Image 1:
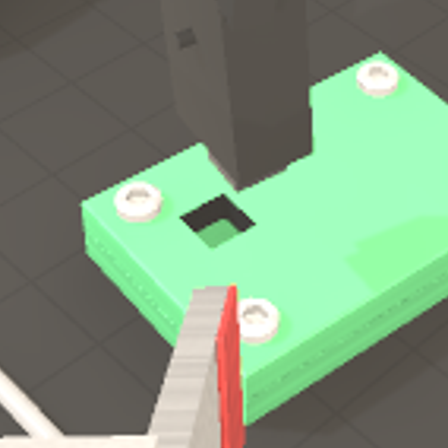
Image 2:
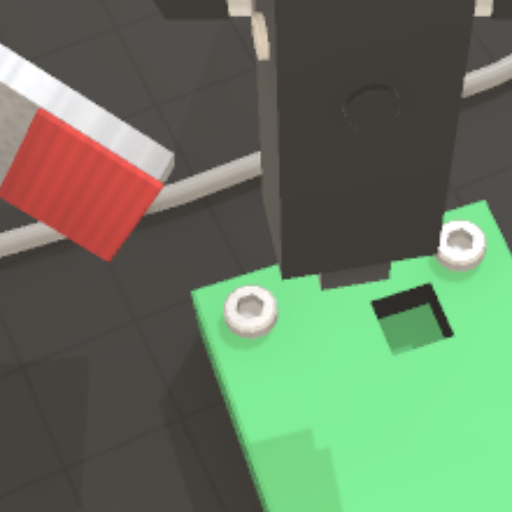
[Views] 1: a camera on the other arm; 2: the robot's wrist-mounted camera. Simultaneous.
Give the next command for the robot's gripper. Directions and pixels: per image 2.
Tilt the held part's tail end 2 degrees to the left and 4 degrees nearer to the camera, pivoting on its tip. Turn it 7 degrees anticlockwise, as seen from its tail end. Shift the held part 7.0 mm to the right and 2.2 mm further from the camera. Then guide it straight in.
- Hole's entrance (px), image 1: x=217, y=220
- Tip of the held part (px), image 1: x=247, y=166
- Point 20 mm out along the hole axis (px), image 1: x=215, y=106
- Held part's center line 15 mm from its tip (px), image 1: x=237, y=68
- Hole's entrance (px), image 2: x=412, y=318
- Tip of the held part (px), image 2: x=347, y=258
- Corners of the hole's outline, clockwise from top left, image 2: x=369, y=301, x=430, y=282, x=454, y=335, x=393, y=356
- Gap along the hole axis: 15.9 mm
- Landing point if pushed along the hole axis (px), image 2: x=349, y=333
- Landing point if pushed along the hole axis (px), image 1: x=247, y=255
